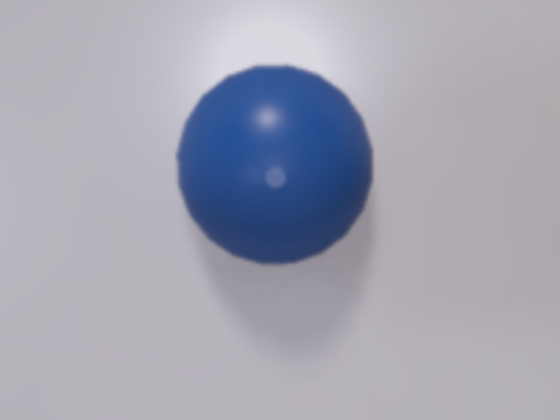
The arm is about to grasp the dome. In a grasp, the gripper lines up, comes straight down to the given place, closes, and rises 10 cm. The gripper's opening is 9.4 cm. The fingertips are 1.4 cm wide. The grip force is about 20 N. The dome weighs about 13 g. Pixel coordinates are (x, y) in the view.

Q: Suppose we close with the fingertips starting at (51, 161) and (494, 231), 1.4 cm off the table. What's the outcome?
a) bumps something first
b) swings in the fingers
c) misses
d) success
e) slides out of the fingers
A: e
